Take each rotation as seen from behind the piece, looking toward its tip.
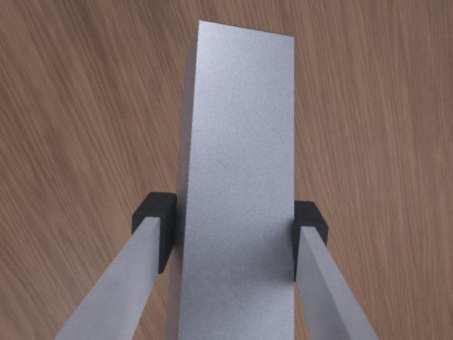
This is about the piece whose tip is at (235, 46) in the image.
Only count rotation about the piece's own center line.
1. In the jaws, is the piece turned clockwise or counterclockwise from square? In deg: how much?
15° clockwise
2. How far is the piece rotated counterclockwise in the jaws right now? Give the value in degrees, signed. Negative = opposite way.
-15
